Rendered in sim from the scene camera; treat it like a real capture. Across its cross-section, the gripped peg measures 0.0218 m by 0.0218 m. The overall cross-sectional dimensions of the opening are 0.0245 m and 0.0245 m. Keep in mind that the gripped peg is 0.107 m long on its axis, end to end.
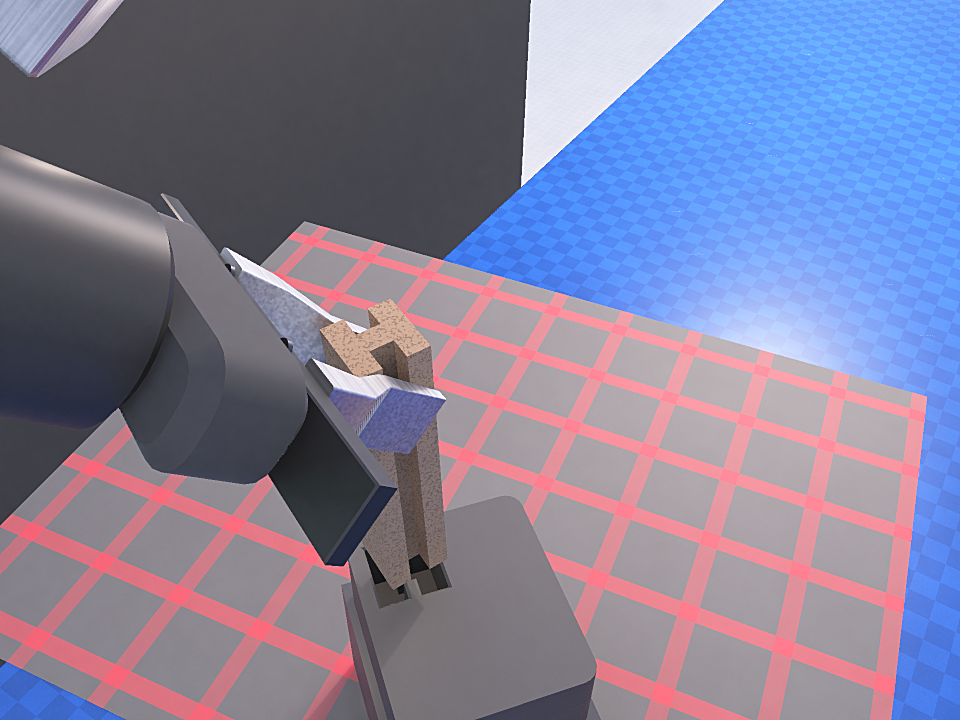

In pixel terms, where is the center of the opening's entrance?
(405, 567)
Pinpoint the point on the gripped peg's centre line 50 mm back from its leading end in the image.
(392, 466)
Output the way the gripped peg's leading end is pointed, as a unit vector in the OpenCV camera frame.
[0.01, 0.68, 0.73]
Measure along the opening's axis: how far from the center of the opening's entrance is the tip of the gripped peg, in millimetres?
10 mm
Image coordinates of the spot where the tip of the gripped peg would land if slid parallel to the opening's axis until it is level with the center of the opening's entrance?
(405, 567)
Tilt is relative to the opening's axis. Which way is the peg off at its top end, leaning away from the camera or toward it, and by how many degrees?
Toward the camera, 3°
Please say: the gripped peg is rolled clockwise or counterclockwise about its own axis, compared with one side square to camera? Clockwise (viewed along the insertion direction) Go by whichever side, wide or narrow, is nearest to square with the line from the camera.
Counterclockwise
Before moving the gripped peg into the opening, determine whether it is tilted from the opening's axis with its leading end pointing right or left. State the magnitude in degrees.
Right, 2°
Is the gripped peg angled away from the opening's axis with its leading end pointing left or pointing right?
Right
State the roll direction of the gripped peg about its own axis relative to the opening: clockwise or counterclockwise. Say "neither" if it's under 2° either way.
Counterclockwise
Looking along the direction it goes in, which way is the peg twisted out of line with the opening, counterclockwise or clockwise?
It's twisted 14° counterclockwise out of line.
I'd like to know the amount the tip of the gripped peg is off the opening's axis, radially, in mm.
0 mm
